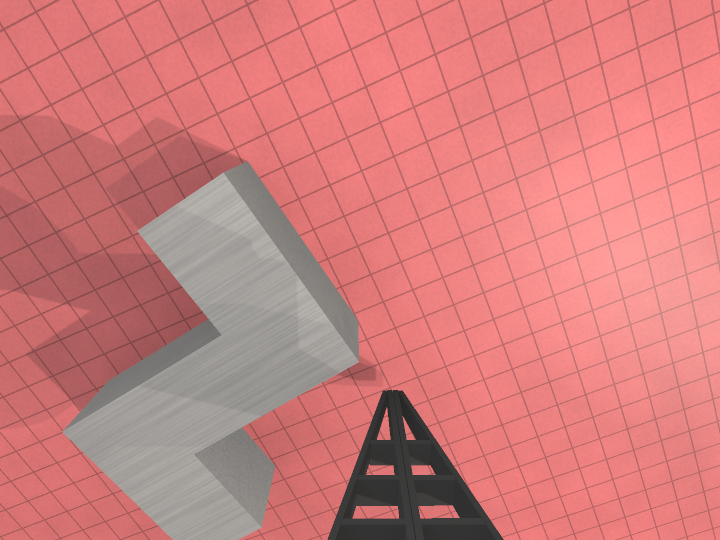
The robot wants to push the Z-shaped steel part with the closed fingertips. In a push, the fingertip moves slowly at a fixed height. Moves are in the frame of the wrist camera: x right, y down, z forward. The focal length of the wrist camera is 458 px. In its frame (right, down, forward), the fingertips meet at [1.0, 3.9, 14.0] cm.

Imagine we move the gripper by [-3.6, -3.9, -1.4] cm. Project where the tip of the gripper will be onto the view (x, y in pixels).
[264, 270]

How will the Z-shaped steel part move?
It slides, and turns counterclockwise by about 35° (seen from above).

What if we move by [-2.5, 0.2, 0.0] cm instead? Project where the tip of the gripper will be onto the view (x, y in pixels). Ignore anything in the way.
[310, 404]

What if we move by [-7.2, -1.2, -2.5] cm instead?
[109, 379]

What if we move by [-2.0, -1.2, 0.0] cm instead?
[328, 359]

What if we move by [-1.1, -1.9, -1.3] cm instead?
[355, 341]
